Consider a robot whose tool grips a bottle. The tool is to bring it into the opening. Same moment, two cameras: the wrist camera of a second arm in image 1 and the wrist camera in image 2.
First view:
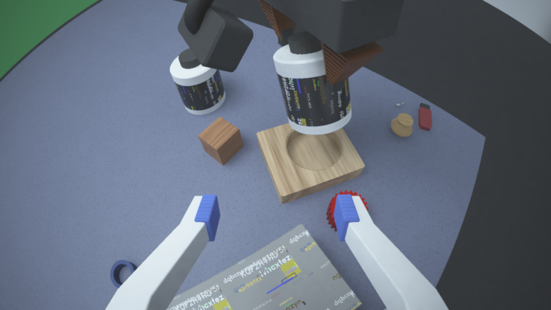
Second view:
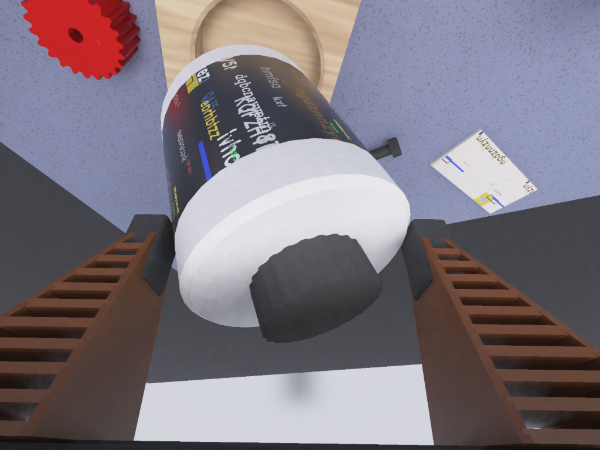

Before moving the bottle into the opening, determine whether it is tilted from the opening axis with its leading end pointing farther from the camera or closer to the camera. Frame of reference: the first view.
closer
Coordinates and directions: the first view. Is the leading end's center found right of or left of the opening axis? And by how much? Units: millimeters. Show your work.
Leading end at [320, 117], opening at [314, 144]
Gap along the axis ≈ 49.2 mm
Pushed straight in, it lands at [316, 144]
Its miss has a component of 1.6 px right
Scale that way ≈ 0.85 px/mm
Offset = 1.6 / 0.85 = 1.9 mm
So: 1.9 mm right
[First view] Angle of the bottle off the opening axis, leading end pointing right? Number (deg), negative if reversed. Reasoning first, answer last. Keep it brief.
Leading end at [320, 117]
50 mm back along its center line: [312, 72]
If it were straight, that would be at [325, 80]
The difference has a component of 13.5 px left
At about 1.11 px/mm, that's 13.5 / 1.11 = 12.2 mm
Its tail end leans asin(12.2 / 50) = 14° that way, so its leading end points right
So: +14
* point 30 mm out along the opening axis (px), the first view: [316, 128]
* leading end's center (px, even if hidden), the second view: [244, 127]
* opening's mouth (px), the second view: [258, 71]
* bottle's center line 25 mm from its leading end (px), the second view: [260, 163]
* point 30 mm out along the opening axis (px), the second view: [252, 100]
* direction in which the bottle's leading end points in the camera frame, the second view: [-0.34, -0.73, 0.59]
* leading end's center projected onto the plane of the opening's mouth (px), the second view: [256, 74]
